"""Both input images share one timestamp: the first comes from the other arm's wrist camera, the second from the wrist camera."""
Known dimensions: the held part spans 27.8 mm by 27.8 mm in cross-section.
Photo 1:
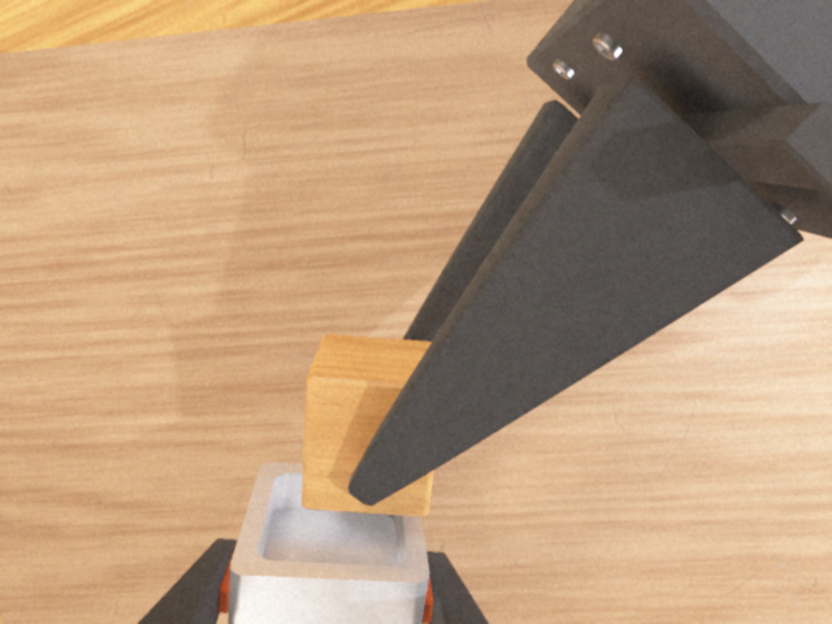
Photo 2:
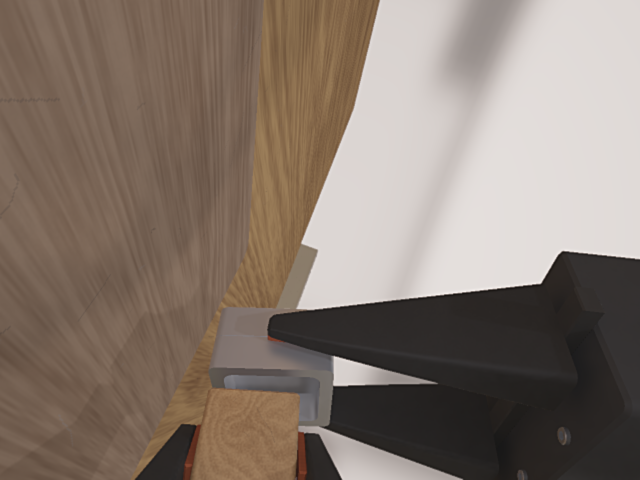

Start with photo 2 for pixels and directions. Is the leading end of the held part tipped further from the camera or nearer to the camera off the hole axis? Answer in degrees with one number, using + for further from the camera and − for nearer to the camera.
-2
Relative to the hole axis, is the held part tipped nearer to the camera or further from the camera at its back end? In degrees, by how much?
Further, 2°
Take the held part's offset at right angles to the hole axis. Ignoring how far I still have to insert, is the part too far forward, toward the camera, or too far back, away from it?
It's too far forward.
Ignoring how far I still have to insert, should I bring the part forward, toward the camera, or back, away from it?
I should bring it back.
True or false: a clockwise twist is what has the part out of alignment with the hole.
True
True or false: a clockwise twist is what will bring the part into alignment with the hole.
False
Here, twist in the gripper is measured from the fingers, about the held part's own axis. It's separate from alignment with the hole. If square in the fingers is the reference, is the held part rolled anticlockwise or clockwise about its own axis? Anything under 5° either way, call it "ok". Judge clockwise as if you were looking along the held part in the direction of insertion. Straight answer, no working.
ok
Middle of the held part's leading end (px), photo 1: [368, 478]
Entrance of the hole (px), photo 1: [335, 514]
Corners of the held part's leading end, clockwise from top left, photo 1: [320, 446], [421, 453], [425, 516], [304, 509]
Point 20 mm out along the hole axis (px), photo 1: [344, 437]
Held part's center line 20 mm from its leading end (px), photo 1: [374, 402]
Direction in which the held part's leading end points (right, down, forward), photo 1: [-0.09, 0.96, 0.27]
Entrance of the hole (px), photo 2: [273, 399]
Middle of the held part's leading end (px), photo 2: [254, 408]
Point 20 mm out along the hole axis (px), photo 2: [267, 460]
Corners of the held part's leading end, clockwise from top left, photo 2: [210, 387], [297, 392], [293, 427], [216, 422]
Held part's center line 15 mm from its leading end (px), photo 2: [248, 458]
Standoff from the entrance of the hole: 7 mm
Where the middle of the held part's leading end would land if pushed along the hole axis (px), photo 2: [257, 389]
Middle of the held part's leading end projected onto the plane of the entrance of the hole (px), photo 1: [365, 502]
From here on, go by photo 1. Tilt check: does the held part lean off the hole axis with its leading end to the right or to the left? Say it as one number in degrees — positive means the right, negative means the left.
2
